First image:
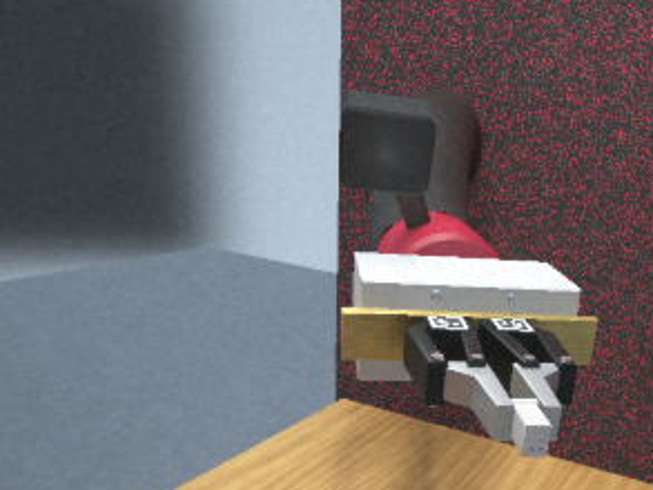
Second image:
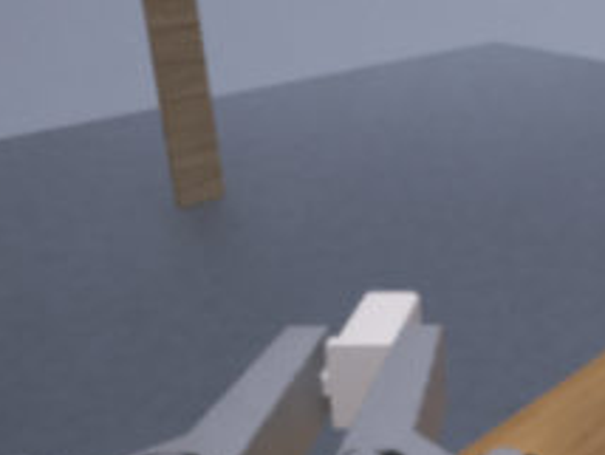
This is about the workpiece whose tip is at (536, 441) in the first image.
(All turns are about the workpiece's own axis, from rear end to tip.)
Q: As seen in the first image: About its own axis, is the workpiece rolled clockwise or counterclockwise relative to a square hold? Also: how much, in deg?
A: 0 degrees
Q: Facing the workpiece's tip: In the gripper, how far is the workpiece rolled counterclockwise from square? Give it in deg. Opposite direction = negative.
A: 0
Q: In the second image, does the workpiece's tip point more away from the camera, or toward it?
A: Away
